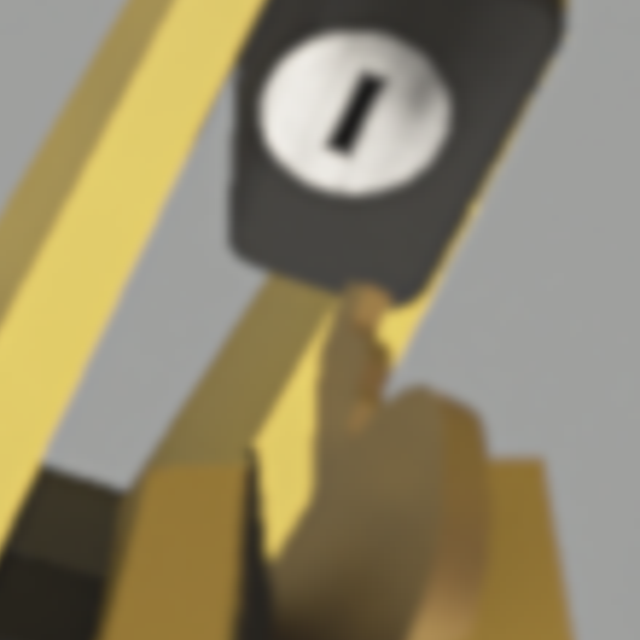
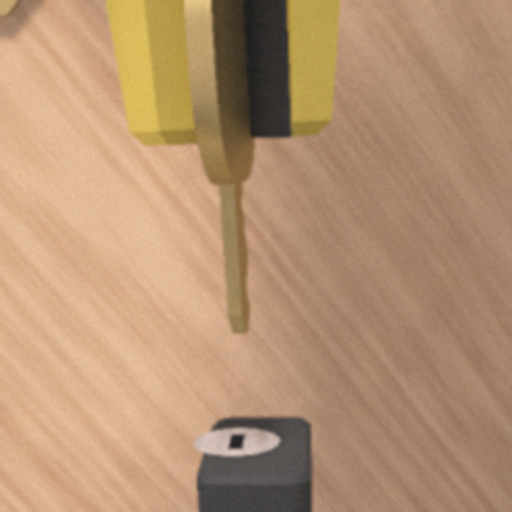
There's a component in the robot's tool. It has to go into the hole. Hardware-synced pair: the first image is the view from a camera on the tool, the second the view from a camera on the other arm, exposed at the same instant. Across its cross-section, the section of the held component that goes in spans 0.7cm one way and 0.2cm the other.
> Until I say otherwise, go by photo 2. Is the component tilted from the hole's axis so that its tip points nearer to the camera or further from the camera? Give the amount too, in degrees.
0.1° nearer
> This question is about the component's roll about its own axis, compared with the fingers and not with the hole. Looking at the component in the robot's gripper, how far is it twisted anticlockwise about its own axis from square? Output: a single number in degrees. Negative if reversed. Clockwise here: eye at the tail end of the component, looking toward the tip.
-31.9
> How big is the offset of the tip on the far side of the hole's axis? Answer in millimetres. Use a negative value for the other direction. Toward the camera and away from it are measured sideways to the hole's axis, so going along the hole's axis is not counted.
-3.7
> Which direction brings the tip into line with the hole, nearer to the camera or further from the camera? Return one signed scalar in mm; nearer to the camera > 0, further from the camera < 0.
-3.7
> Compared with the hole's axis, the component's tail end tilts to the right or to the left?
left
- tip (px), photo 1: (355, 300)
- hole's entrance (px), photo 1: (355, 113)
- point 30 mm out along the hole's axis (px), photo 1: (358, 373)
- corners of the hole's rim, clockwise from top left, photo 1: (361, 67), (390, 78), (350, 159), (321, 149)
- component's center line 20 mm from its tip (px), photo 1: (349, 491)
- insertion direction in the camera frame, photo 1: [0.01, -0.65, 0.76]
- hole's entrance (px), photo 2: (236, 441)
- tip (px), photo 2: (240, 332)
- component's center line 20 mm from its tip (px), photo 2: (231, 175)
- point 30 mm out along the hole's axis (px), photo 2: (229, 230)
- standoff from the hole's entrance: 17.1 mm
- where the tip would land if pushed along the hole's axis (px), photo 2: (244, 449)
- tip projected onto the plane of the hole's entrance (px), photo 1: (354, 159)
